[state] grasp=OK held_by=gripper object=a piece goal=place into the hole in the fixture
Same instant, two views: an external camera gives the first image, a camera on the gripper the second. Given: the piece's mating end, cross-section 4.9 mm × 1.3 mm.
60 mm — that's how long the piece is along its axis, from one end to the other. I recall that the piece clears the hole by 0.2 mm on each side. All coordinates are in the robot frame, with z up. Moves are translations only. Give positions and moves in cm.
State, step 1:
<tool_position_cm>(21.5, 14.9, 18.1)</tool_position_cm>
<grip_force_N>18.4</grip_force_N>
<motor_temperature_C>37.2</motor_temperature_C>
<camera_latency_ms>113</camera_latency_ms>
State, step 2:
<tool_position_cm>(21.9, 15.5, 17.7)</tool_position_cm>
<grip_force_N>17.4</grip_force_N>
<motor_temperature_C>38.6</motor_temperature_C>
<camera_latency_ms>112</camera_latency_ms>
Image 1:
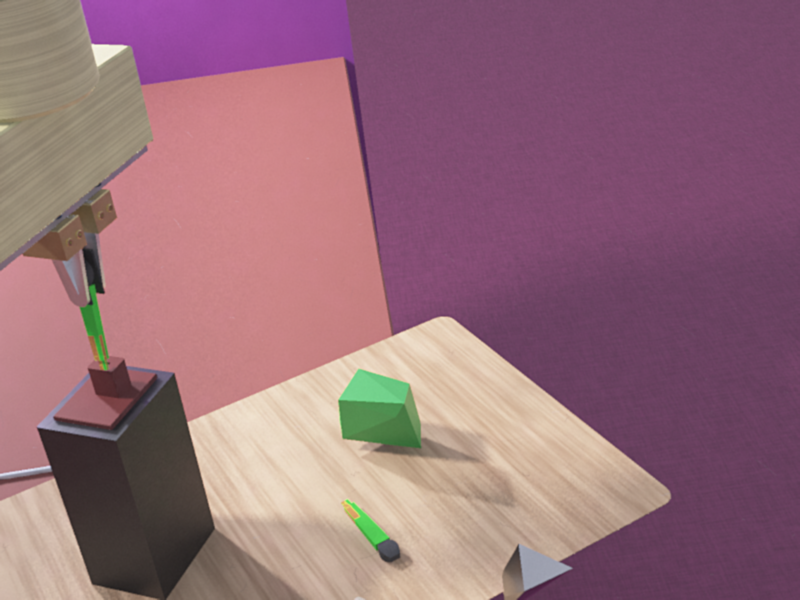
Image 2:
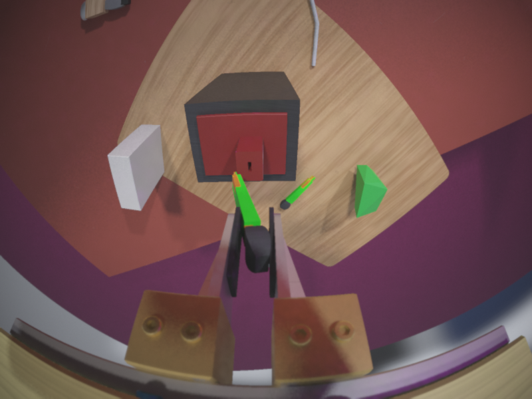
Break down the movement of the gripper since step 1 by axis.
(0.4, 0.6, -0.4)

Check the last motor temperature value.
38.6 C
